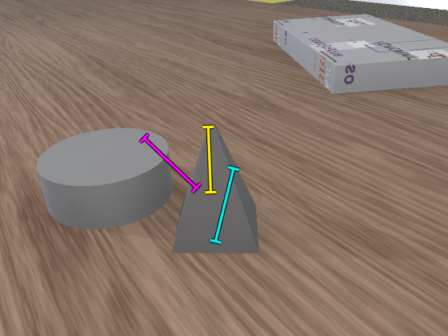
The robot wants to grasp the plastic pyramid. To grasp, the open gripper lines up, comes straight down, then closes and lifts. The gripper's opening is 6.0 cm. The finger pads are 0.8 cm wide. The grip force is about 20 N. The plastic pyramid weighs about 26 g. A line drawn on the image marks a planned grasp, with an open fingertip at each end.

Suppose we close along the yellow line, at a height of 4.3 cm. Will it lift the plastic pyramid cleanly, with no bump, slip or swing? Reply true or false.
true
